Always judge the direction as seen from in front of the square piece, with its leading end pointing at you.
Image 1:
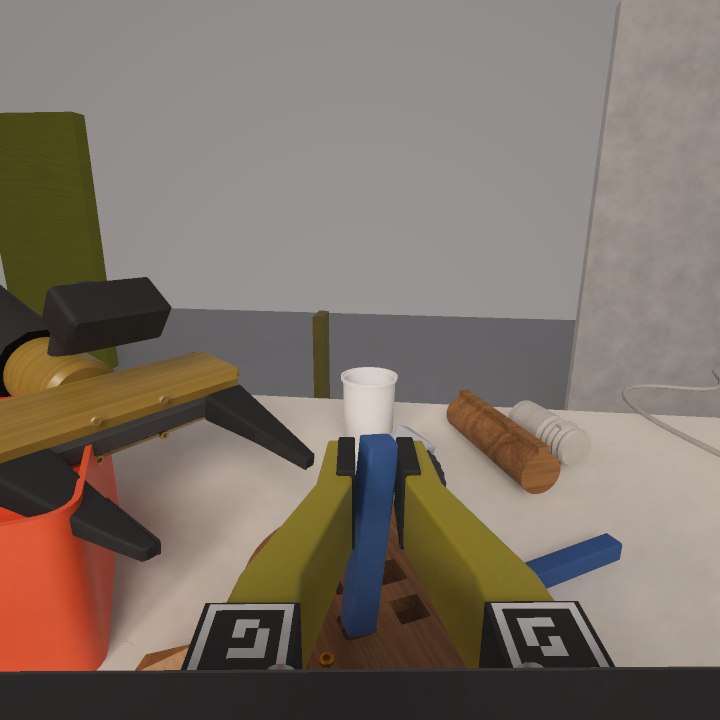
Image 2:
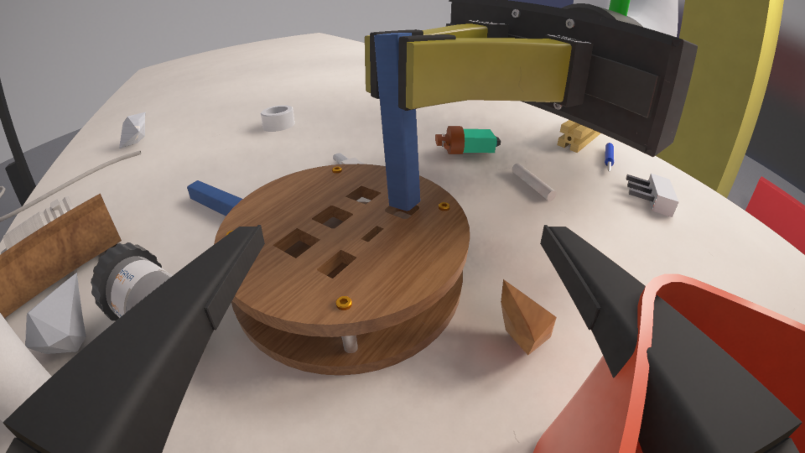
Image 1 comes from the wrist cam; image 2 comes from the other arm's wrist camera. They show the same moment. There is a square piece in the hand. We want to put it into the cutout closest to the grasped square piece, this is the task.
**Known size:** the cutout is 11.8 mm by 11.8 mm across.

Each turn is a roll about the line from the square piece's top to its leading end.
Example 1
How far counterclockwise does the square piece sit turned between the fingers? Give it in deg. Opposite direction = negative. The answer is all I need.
-19.0
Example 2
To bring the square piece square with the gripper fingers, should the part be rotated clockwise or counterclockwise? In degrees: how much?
Counterclockwise, 19.0°
